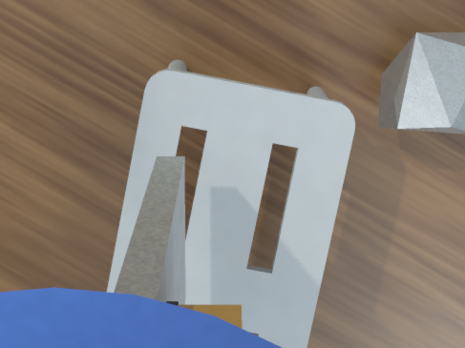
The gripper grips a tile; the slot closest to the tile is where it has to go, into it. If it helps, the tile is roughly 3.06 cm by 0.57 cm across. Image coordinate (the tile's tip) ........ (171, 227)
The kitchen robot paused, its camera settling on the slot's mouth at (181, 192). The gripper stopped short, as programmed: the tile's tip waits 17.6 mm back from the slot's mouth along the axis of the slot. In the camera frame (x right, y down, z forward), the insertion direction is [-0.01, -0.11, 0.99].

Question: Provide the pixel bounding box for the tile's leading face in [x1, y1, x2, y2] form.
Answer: [156, 155, 185, 297]

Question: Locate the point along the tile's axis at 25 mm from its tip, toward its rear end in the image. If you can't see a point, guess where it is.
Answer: (160, 285)

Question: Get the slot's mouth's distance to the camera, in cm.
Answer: 17.5 cm

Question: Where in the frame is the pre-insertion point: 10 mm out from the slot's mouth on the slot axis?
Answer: (179, 208)

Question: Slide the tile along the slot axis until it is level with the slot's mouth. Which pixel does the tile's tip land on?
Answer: (177, 196)

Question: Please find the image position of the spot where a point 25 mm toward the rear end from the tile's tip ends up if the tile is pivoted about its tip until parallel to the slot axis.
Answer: (160, 285)

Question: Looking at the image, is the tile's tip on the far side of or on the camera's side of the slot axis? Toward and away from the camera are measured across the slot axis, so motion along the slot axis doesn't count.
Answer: far side

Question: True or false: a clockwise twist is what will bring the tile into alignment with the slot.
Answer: True

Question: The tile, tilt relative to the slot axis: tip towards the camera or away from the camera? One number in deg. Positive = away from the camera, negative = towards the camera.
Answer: 0.0
